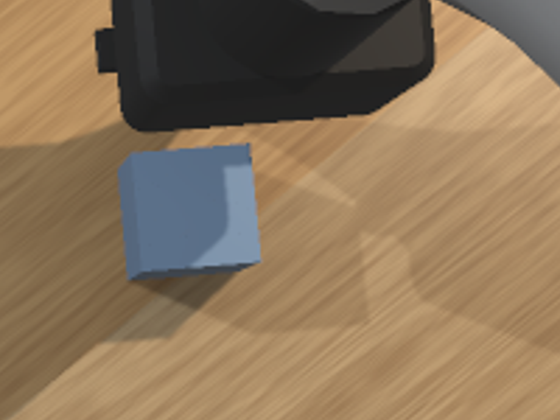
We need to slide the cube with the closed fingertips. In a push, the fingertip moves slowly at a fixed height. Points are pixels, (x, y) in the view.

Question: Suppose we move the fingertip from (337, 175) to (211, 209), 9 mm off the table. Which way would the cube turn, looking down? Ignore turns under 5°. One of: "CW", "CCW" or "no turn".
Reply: no turn

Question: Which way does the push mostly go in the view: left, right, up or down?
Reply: left
